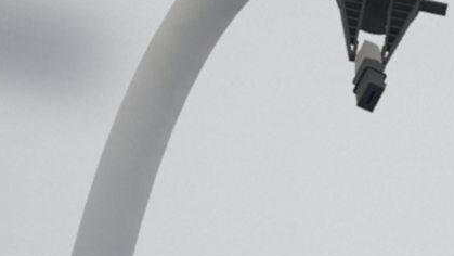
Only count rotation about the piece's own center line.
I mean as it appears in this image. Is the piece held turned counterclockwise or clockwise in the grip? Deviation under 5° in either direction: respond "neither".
Clockwise

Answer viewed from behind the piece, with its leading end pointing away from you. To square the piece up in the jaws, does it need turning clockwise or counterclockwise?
Clockwise
